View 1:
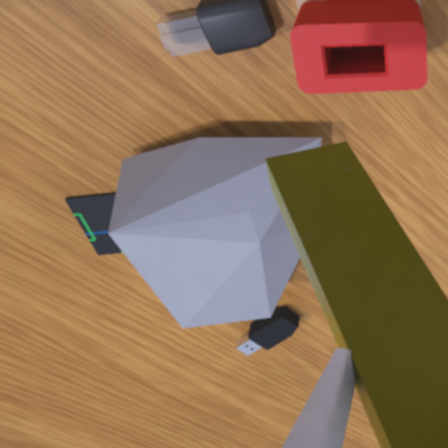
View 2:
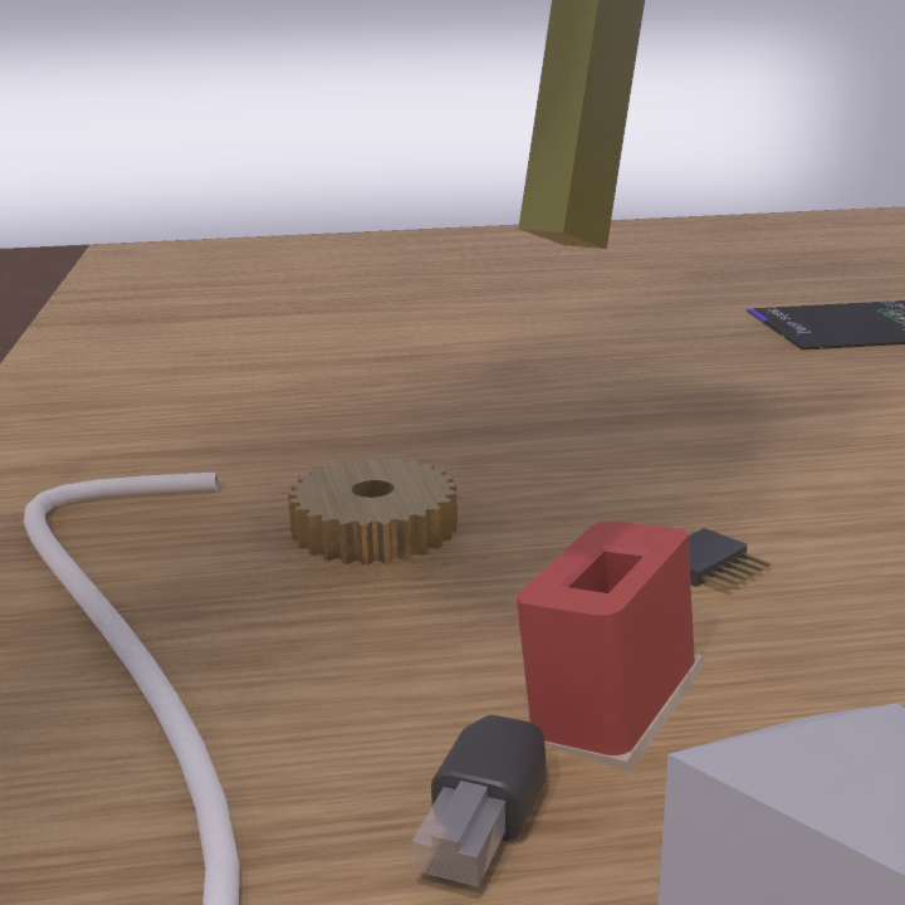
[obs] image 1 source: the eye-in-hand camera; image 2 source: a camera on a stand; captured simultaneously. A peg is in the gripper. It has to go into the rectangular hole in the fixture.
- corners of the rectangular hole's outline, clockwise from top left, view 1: [324, 48], [384, 46], [385, 73], [327, 75]
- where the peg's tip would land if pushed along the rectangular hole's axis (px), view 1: [326, 66]
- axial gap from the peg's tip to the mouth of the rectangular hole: 68.7 mm
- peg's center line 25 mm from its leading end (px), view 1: [342, 227]
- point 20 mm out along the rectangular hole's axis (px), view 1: [354, 83]
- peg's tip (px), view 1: [309, 165]

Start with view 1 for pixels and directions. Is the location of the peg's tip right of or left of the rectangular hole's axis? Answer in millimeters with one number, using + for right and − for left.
-8.8

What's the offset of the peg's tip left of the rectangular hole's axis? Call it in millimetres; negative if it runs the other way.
8.8
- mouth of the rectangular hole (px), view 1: [355, 61]
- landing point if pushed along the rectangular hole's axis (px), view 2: [593, 588]

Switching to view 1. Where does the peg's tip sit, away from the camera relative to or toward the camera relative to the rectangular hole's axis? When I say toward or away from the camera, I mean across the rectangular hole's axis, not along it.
away

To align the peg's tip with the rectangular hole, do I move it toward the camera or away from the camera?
toward
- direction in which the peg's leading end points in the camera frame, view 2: [-0.14, 0.99, 0.09]
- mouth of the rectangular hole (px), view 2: [605, 567]
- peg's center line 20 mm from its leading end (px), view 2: [580, 125]
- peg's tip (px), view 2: [563, 239]
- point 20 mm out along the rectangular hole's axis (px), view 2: [597, 476]

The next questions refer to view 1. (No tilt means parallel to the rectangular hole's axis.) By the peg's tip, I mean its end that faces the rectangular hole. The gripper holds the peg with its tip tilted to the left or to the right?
The tip is tilted to the left.

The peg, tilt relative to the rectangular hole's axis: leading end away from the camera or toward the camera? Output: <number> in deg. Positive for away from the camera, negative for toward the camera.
-1

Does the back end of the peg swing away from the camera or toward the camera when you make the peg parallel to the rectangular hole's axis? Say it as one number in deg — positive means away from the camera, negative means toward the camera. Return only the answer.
-1

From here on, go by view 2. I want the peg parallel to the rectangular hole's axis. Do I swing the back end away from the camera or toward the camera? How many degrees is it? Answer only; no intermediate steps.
15° toward

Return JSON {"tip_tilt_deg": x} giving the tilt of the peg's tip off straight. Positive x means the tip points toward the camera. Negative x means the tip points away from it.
{"tip_tilt_deg": 15}
